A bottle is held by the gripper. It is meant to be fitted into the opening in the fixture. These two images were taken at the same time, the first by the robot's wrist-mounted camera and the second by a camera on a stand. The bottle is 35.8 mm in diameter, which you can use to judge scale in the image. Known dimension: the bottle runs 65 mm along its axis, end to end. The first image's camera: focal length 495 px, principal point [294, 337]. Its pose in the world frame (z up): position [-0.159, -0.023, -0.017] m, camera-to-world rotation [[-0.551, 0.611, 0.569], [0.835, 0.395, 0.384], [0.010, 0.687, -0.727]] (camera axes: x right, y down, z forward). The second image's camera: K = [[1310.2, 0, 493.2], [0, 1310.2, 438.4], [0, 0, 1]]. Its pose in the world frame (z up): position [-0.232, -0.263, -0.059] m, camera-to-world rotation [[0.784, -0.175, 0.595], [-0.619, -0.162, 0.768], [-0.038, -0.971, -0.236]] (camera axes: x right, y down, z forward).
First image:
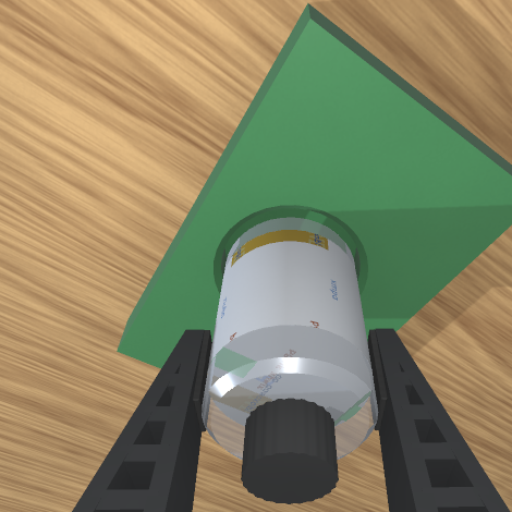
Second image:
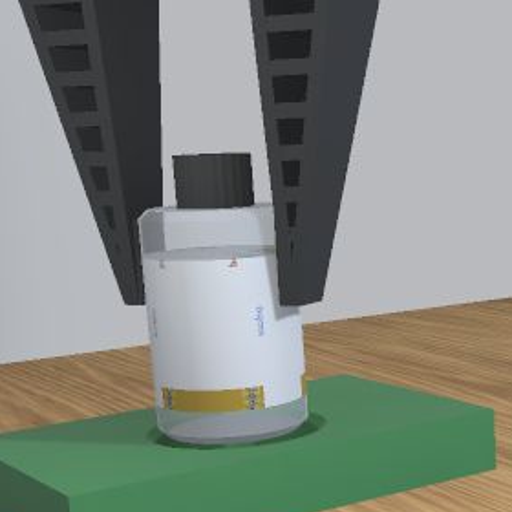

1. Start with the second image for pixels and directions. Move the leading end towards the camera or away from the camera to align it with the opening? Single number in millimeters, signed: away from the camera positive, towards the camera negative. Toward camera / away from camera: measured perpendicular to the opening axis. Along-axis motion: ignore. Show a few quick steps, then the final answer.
The second image: leading end at [234, 428], opening at [237, 427]
The first image: leading end at [290, 270], opening at [290, 275]
Let g be the gap along the axis, d the offset away from the second image's camera, and s the offset to the right in the second image
s ≈ -0.7 mm
In the second image it looks -0.1 mm out along the axis: 0.98 g + 0.22 d = -0.1
In the first image it looks -1.2 mm out along the axis: 0.59 g + 0.7 d + 0.4 s = -1.2
Solving: g = 0.2 mm, d = -1.5 mm
Final answer: 1.5
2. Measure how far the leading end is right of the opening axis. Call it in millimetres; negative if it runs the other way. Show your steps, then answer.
Leading end at [234, 428], opening at [237, 427]
Gap along the axis ≈ 0.2 mm
Pushed straight in, it lands at [234, 429]
Its miss has a component of 3.0 px left
Scale that way ≈ 4.17 px/mm
Offset = 3.0 / 4.17 = 0.7 mm
Final answer: -0.7
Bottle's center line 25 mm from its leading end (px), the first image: [290, 331]
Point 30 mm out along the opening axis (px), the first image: [291, 350]
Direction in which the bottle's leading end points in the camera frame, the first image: [0.00, -0.69, 0.73]
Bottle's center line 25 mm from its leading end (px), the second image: [225, 326]
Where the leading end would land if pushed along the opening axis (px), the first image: [290, 270]
